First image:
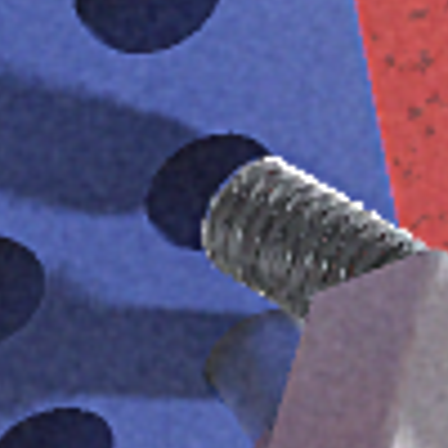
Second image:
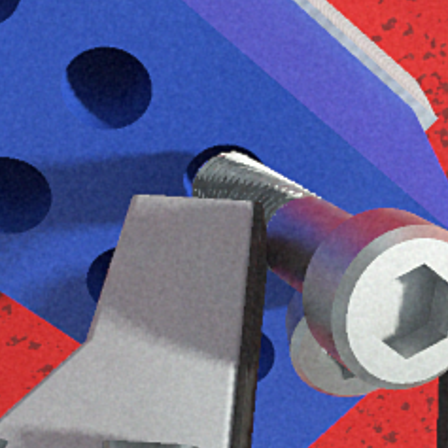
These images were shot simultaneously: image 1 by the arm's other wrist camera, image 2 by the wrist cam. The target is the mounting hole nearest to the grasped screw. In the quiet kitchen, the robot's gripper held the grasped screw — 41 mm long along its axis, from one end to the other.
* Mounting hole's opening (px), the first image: (213, 192)
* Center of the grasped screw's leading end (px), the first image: (245, 212)
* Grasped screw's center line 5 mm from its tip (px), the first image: (304, 247)
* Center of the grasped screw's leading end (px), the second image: (226, 189)
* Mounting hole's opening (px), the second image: (226, 182)
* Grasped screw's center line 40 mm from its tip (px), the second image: (407, 306)
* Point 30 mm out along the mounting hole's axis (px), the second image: (241, 341)
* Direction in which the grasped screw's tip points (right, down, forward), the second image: [-0.43, -0.23, 0.87]
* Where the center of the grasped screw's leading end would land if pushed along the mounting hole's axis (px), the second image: (225, 173)
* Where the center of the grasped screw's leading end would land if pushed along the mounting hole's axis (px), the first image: (220, 179)
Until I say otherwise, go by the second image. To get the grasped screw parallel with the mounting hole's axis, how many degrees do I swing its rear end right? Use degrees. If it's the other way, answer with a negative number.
-18
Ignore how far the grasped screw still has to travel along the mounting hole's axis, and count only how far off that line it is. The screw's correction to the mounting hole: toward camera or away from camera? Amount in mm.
Away from camera, 1 mm.
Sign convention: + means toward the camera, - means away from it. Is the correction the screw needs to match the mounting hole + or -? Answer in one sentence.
The correction is -.
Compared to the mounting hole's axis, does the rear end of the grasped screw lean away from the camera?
No
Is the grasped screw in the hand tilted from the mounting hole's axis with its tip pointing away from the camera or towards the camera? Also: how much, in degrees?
Away, 12°
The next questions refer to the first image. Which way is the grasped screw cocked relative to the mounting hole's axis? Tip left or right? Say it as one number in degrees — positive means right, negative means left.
-19
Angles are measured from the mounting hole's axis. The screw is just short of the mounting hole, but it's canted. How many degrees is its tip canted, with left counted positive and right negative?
+19°
